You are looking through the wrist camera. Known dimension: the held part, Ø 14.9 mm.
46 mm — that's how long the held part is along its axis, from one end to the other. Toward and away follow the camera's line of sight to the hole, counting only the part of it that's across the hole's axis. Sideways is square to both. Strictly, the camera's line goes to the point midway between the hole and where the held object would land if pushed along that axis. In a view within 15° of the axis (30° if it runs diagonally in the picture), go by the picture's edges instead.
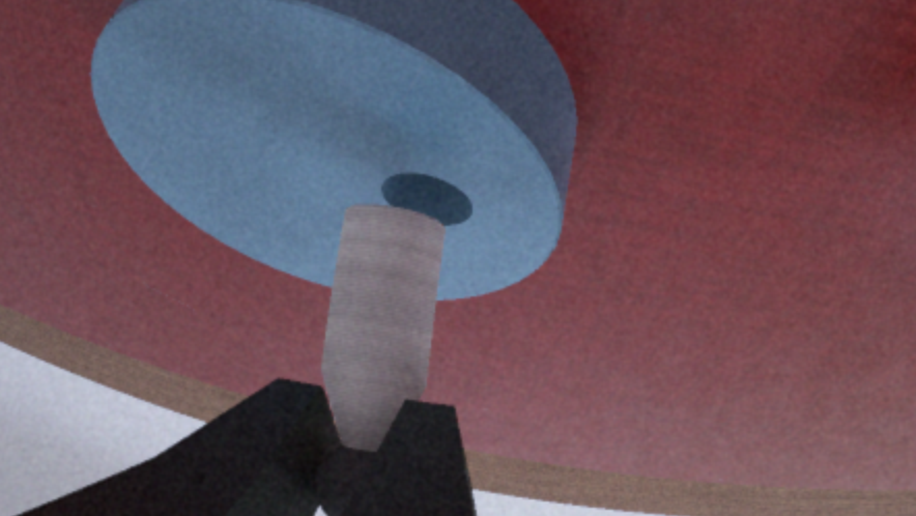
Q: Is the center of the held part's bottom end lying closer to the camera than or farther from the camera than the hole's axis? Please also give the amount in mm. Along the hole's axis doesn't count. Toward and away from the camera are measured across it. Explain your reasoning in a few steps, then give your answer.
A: Leading end at [395, 217], hole at [426, 200]
Gap along the axis ≈ 8.6 mm
Pushed straight in, it lands at [410, 169]
Its miss has a component of 24.5 px closer to the camera
Scale that way ≈ 3.28 px/mm
Offset = 24.5 / 3.28 = 7.5 mm
Answer: 7.5 mm closer

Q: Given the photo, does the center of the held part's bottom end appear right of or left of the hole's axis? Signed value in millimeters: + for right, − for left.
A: -3.8

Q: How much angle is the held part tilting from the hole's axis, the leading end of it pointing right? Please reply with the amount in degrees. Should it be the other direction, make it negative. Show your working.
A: Leading end at [395, 217]
30 mm back along its center line: [368, 425]
If it were straight, that would be at [345, 414]
The difference has a component of 25.0 px right
At about 7.54 px/mm, that's 25.0 / 7.54 = 3.3 mm
Its rear end leans asin(3.3 / 30) = 6° that way, so its leading end points left
Answer: -6

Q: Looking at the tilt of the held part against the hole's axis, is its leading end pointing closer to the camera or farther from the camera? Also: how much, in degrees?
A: 16° closer
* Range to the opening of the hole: 12.3 cm
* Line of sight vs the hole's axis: 60°
